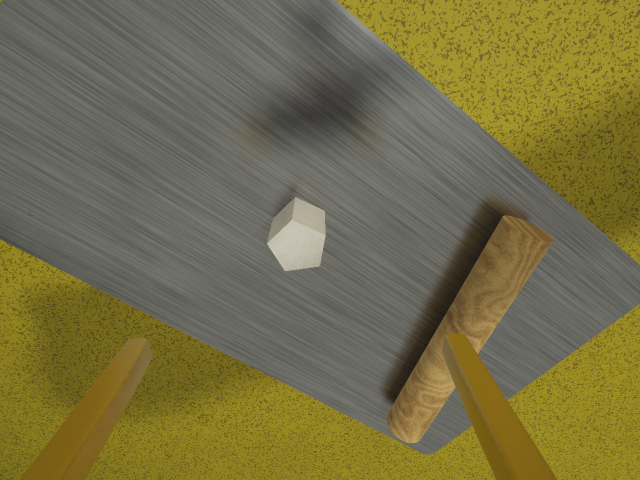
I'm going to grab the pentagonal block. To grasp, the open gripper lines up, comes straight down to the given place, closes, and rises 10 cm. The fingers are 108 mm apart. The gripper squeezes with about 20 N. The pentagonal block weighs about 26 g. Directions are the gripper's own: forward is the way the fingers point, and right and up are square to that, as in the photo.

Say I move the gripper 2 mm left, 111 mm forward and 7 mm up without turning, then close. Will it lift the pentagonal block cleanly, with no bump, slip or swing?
No.

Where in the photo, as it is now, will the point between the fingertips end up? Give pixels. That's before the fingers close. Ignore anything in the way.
(302, 207)

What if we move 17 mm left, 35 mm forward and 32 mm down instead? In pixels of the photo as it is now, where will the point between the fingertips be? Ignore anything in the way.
(269, 345)

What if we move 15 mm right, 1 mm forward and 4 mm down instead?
(337, 350)

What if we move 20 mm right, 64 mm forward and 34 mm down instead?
(340, 310)

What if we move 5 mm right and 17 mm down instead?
(311, 379)

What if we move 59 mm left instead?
(138, 348)

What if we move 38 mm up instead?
(291, 256)

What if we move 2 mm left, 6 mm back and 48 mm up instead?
(283, 237)

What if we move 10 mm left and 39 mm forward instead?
(278, 286)
